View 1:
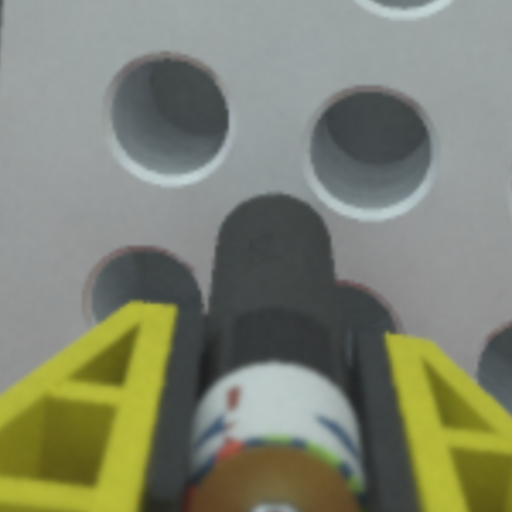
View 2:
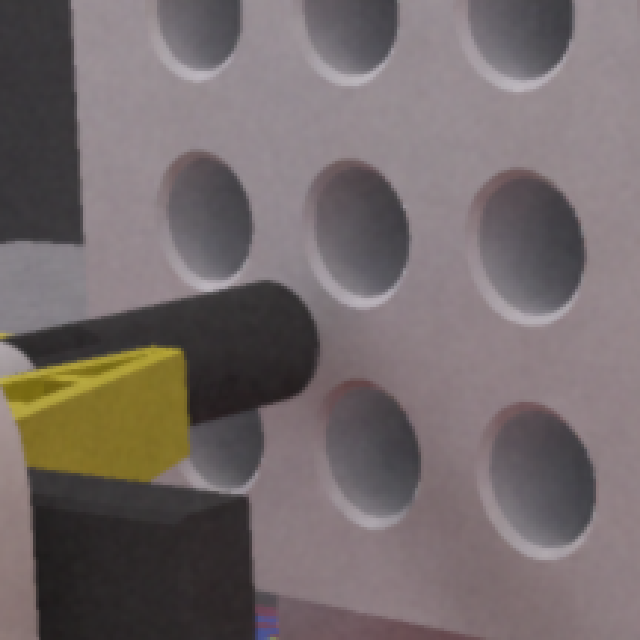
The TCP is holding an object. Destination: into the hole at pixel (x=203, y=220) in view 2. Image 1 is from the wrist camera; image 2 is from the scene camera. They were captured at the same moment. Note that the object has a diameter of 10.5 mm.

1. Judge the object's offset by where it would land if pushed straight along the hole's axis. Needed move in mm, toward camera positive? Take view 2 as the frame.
-9.8 mm

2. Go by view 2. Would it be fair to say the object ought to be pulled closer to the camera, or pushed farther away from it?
pushed

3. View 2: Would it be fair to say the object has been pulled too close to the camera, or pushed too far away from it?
pulled

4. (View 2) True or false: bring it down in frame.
False

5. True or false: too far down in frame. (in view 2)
True

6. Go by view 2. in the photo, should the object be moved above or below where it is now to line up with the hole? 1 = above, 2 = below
1

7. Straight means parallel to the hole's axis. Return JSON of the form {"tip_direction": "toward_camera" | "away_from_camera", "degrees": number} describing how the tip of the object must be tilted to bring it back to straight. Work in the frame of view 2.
{"tip_direction": "toward_camera", "degrees": 7}

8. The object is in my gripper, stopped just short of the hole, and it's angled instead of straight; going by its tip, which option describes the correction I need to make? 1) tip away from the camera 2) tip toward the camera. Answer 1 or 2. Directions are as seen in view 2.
2
